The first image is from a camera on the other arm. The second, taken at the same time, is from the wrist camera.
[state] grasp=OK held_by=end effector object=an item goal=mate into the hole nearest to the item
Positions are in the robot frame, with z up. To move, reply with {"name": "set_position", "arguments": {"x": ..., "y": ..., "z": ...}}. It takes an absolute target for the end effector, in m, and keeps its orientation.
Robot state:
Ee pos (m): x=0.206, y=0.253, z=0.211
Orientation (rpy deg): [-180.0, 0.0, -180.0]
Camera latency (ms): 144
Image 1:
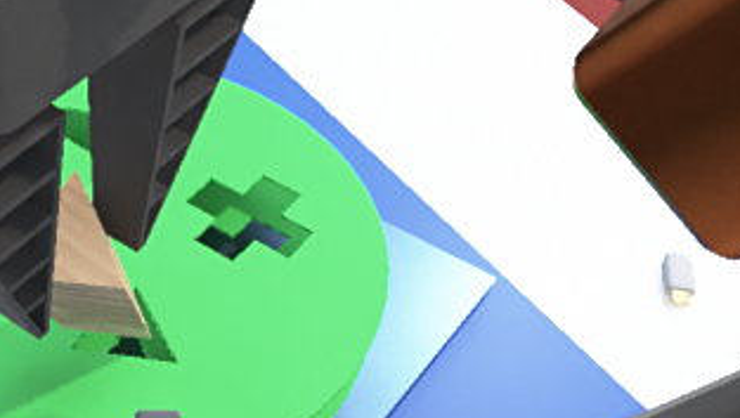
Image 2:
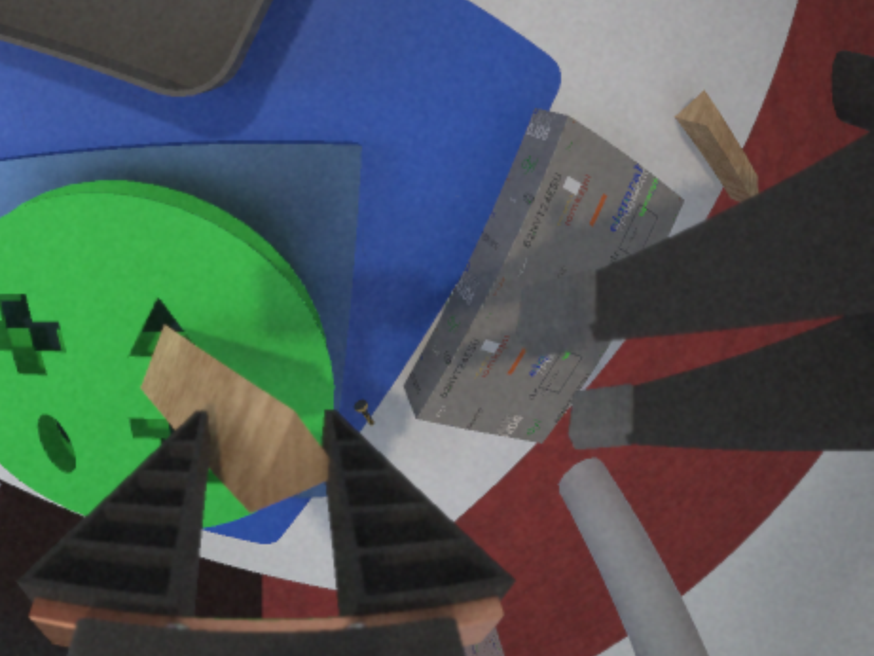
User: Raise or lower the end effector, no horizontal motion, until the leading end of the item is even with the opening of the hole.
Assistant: {"name": "set_position", "arguments": {"x": 0.206, "y": 0.253, "z": 0.198}}

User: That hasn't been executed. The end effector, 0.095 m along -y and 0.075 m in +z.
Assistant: {"name": "set_position", "arguments": {"x": 0.206, "y": 0.158, "z": 0.286}}
